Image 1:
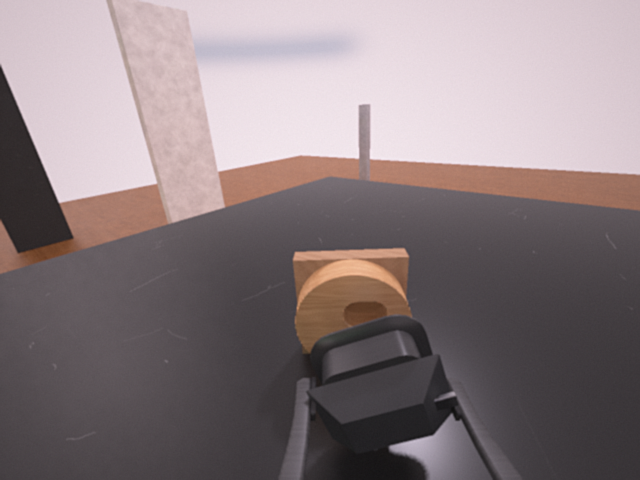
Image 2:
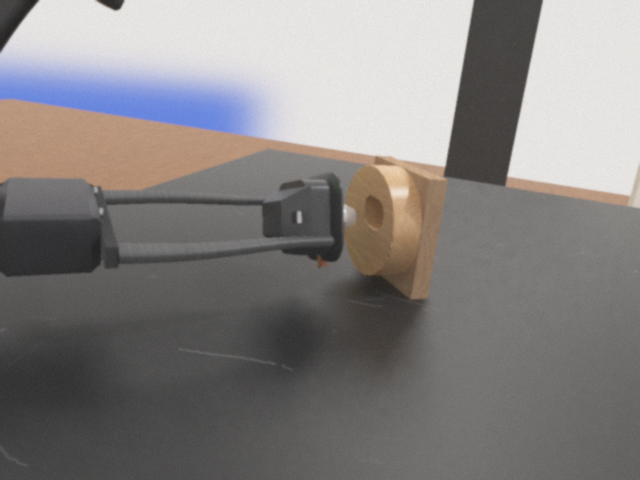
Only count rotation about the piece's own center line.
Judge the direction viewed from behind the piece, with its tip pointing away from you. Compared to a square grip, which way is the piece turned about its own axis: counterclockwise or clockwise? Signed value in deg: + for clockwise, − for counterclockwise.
-21.2
